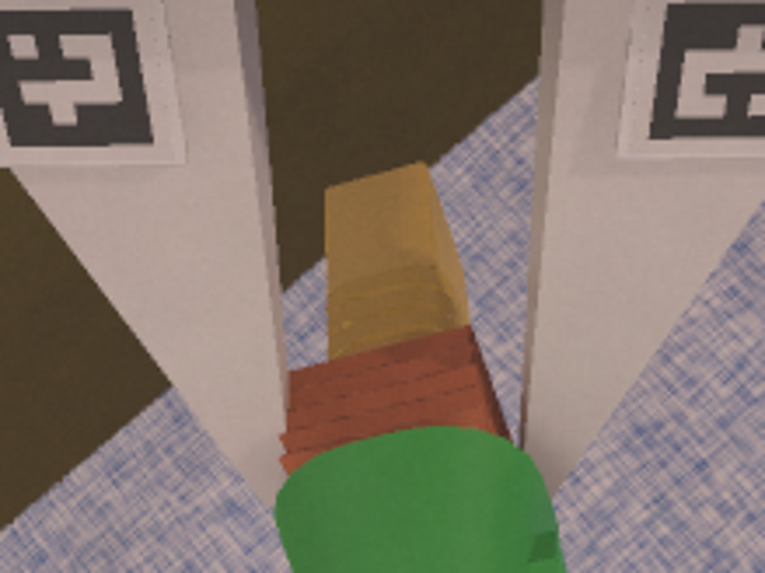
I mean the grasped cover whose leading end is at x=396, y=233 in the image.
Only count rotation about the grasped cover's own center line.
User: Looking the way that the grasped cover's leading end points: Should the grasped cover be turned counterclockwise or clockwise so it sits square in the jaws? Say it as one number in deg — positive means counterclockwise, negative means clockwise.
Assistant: -16
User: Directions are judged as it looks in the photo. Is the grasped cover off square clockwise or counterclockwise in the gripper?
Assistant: counterclockwise
